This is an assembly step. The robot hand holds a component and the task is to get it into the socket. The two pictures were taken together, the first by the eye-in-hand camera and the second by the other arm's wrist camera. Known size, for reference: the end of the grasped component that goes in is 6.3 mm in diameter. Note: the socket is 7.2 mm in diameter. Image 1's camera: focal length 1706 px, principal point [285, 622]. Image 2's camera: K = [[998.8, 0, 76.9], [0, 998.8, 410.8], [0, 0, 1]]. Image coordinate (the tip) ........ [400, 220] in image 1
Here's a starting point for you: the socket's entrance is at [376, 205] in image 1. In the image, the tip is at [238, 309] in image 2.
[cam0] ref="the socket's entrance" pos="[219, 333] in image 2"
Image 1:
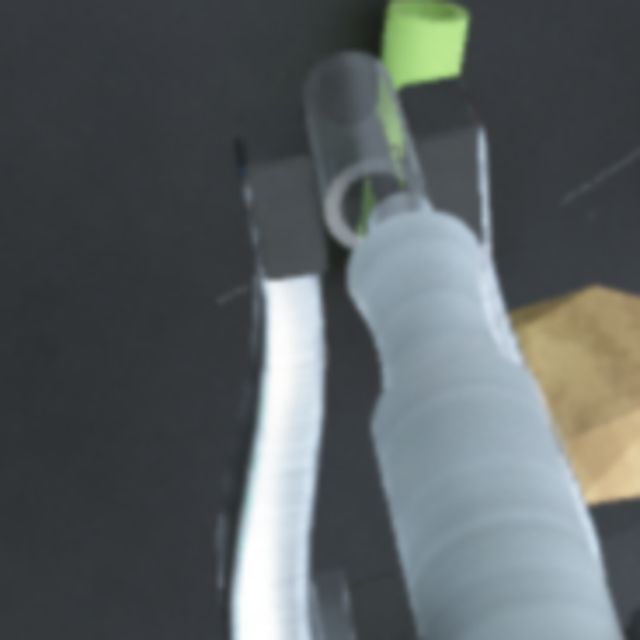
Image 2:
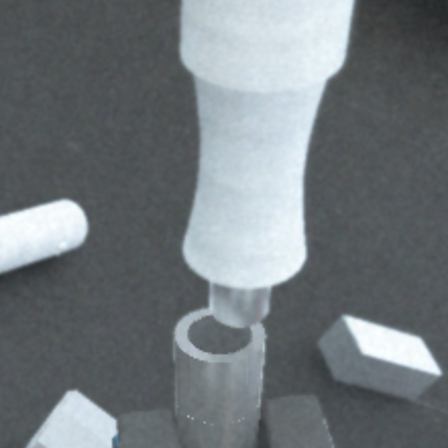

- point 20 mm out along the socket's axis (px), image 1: [404, 316]
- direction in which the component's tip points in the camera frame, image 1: [-0.11, -0.72, 0.69]
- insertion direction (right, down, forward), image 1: [-0.09, -0.67, 0.74]
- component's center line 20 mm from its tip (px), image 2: [252, 148]
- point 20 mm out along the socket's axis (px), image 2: [225, 173]
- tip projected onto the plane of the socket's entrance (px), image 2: [237, 333]
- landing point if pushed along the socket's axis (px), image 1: [396, 203]
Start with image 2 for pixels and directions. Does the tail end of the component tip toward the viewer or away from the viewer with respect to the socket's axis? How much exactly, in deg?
4 degrees toward
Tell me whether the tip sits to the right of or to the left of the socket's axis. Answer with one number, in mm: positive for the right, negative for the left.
2
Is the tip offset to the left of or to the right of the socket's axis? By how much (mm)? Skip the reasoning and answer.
2 mm right
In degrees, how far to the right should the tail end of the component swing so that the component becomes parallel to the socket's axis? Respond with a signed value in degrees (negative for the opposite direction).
-2
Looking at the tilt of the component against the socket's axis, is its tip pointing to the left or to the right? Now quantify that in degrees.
2 degrees left
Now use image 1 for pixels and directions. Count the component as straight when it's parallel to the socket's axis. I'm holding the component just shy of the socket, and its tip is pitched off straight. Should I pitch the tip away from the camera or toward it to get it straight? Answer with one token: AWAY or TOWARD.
AWAY
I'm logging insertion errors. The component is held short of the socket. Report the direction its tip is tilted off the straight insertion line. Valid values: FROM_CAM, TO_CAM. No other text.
TO_CAM
